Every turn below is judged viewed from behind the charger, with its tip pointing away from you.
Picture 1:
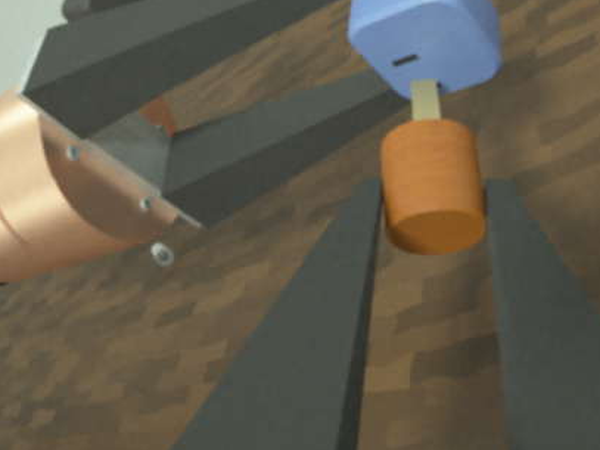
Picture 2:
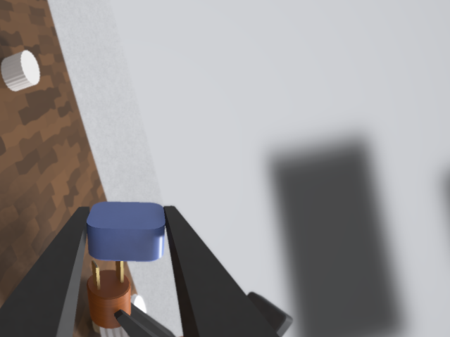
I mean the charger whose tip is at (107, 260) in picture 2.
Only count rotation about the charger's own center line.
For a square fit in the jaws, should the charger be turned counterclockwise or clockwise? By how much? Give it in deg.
0.1° clockwise
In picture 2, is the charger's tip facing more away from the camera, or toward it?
toward
